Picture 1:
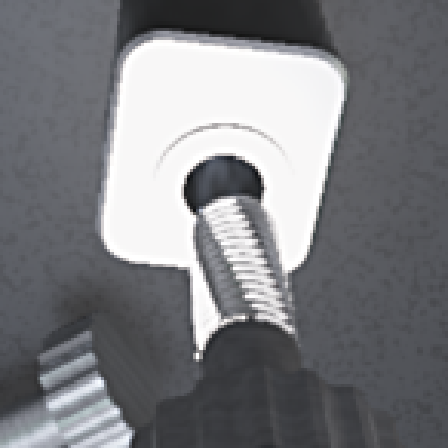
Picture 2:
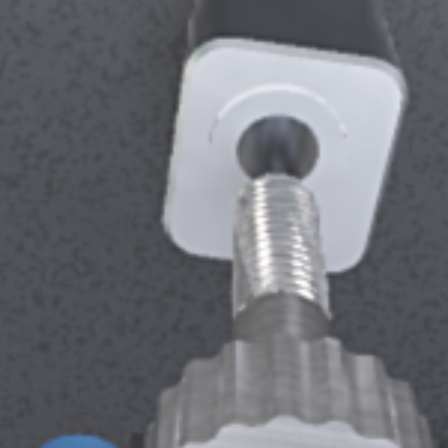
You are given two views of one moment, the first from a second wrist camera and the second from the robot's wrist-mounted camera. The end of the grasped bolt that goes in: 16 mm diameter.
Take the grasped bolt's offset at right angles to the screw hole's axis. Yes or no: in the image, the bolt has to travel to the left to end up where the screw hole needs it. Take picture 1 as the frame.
Yes
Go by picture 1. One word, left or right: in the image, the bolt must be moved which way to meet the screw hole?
left
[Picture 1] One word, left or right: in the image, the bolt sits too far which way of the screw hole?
right
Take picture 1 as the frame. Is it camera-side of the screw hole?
Yes.
